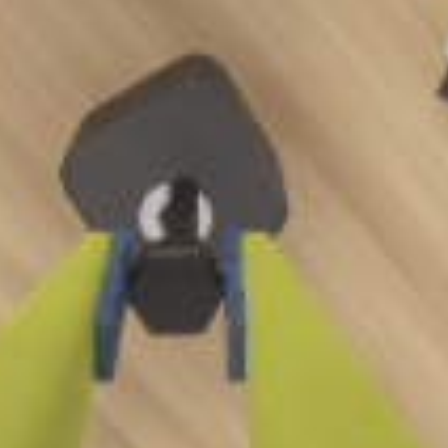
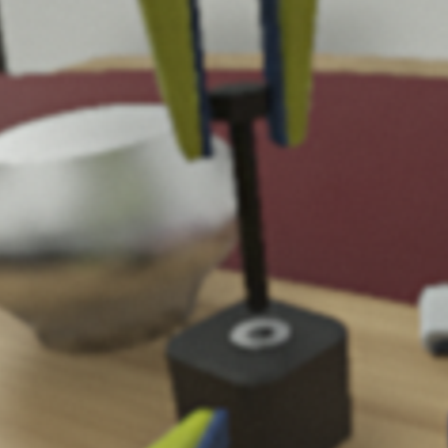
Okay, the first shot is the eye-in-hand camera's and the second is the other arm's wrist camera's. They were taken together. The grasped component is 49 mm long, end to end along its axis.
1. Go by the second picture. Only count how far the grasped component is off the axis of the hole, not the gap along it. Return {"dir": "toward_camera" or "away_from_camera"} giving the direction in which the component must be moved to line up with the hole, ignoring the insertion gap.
{"dir": "toward_camera"}

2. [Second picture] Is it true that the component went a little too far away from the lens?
Yes

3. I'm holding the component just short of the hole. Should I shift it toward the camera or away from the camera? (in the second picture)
I should shift it toward the camera.
